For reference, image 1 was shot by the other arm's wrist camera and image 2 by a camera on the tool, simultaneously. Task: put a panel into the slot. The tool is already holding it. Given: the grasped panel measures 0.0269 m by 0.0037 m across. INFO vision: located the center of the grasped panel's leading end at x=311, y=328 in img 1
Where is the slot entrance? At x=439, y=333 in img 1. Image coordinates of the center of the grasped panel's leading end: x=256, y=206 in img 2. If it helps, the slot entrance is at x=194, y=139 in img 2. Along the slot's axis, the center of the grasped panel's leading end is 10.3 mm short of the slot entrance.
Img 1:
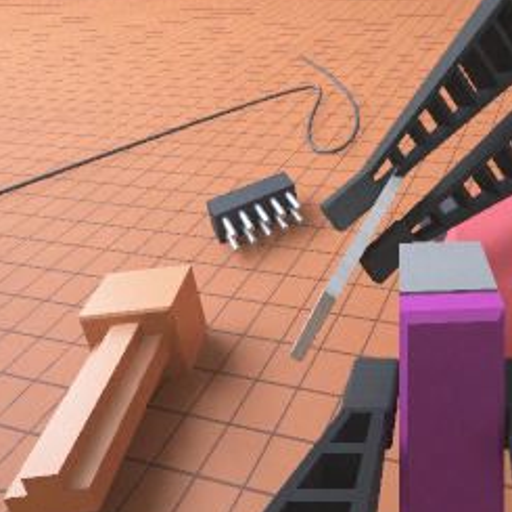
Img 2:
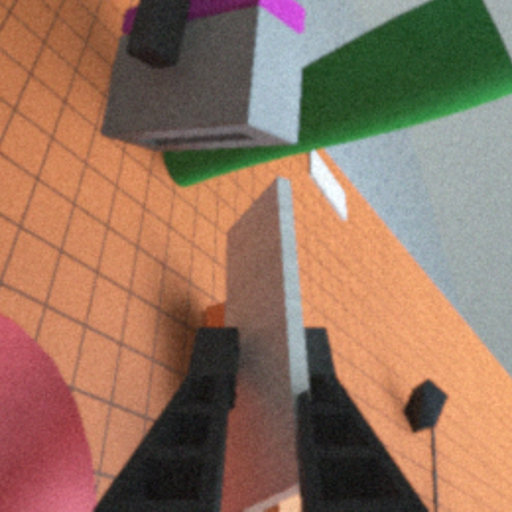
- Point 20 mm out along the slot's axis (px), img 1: x=434, y=293
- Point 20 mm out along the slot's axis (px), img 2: x=181, y=237
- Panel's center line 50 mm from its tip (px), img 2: x=264, y=445
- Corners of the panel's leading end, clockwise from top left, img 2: x=277, y=175, x=290, y=179, x=238, y=234, x=226, y=231
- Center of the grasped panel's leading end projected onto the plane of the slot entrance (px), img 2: x=260, y=165
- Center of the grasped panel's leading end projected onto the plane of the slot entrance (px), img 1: x=304, y=352
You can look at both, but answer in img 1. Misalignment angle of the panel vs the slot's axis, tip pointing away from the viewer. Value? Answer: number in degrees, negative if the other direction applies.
+24
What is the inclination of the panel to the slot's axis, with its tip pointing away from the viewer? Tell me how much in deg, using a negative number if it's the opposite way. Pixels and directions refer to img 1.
+24
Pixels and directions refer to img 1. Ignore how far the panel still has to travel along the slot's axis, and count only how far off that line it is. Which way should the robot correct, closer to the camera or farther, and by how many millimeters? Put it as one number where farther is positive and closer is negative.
-5.5 mm
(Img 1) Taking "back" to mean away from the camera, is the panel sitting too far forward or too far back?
too far back
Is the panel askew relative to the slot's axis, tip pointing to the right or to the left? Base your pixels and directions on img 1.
Left
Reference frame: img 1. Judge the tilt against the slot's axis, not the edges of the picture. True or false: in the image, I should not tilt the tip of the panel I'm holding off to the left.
True
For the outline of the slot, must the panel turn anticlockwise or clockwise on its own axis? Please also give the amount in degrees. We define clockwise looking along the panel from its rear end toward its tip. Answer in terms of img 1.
Clockwise, 28 degrees
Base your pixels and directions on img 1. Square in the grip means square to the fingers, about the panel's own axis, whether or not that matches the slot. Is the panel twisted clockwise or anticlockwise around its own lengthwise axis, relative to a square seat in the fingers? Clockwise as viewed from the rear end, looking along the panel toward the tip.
Clockwise
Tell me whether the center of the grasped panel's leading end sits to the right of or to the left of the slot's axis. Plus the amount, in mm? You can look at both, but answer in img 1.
Left, 29.2 mm
